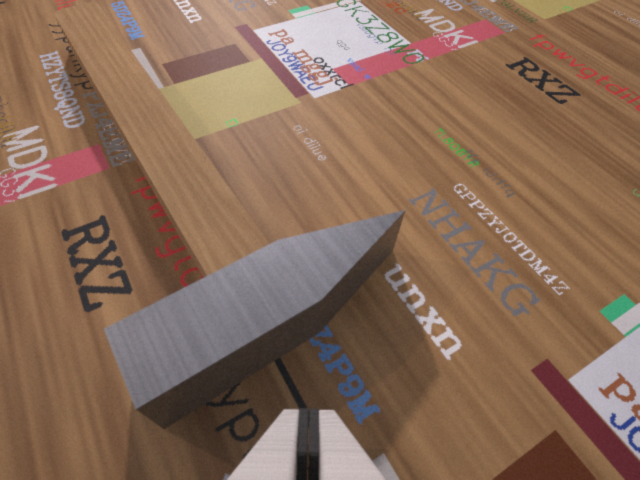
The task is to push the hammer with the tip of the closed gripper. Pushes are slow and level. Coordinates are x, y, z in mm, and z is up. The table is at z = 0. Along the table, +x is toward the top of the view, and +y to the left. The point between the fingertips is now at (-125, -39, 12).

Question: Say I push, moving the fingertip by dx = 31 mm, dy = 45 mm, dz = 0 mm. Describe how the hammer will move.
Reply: It slides, and turns clockwise by about 35° (seen from above).

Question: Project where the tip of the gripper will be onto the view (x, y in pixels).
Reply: (147, 301)
